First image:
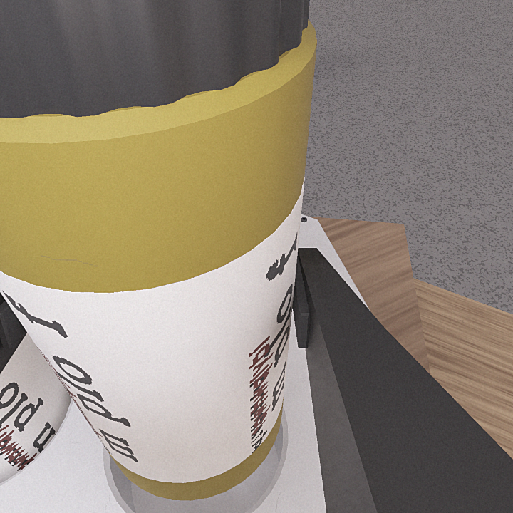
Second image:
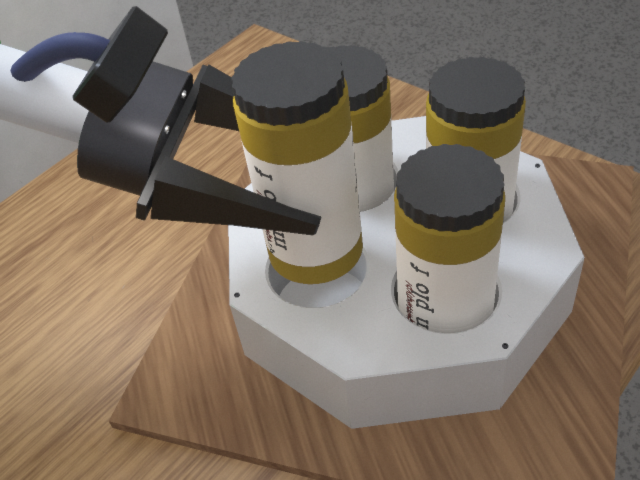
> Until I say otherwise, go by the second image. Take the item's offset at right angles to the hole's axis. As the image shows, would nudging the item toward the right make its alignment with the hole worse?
Yes
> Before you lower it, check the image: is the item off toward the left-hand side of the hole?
No
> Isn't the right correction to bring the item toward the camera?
No
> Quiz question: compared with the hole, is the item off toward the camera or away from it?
Toward it
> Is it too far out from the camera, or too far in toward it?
Too far in toward the camera, 1.7 mm.
